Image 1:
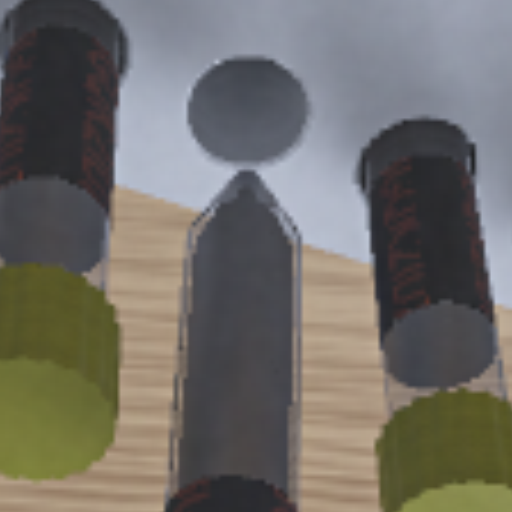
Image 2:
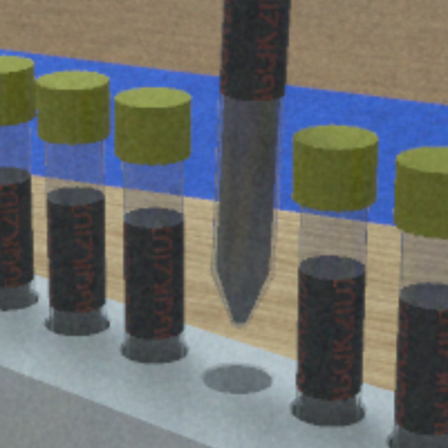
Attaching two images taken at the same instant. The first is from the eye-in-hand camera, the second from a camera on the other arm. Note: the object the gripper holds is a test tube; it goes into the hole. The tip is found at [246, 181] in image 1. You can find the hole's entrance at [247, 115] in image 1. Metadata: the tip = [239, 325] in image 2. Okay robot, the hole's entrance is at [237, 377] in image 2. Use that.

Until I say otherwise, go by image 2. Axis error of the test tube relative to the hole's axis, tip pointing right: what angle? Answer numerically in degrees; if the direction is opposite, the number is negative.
-2
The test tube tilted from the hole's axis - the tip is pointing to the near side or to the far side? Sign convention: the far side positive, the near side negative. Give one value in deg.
1
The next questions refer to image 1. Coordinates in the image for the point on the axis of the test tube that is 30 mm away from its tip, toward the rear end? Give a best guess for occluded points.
[235, 425]
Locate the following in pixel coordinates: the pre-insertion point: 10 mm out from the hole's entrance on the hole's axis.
[249, 184]
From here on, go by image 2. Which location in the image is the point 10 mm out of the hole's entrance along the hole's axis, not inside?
[238, 321]
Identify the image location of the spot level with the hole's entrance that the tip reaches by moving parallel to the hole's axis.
[239, 377]
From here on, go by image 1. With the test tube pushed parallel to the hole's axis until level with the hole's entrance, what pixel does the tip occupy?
[245, 117]
